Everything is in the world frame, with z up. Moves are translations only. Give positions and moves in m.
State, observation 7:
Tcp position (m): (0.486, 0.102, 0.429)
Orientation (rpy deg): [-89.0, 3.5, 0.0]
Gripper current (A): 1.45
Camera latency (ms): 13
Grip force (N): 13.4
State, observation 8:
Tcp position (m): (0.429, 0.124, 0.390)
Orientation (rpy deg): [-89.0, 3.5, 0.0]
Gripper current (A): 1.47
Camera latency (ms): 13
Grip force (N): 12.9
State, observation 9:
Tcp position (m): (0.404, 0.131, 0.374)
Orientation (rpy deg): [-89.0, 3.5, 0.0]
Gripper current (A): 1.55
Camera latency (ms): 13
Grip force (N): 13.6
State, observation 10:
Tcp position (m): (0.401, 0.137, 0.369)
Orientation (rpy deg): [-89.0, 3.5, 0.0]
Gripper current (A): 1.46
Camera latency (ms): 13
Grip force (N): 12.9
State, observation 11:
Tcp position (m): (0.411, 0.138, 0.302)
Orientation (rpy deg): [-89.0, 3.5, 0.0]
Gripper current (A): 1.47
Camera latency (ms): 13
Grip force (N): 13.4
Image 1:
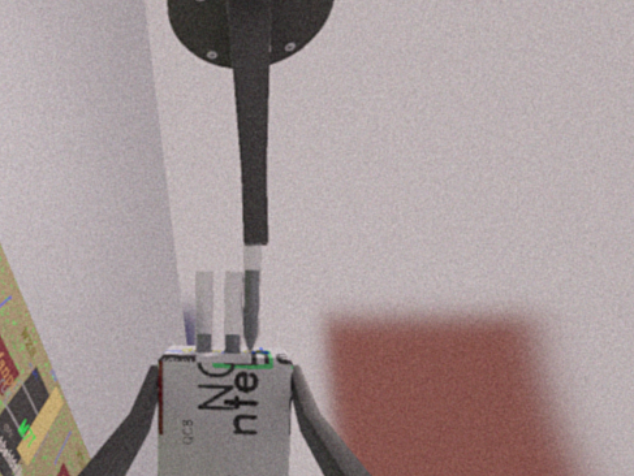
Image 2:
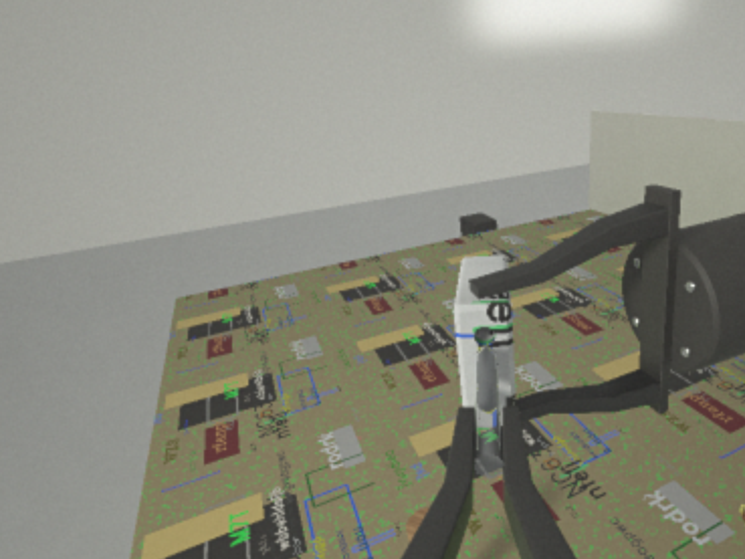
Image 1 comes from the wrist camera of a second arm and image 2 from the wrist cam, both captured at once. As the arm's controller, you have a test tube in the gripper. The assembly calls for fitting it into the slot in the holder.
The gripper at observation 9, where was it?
(0.404, 0.131, 0.374)
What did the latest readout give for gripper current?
1.47 A
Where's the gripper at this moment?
(0.411, 0.138, 0.302)
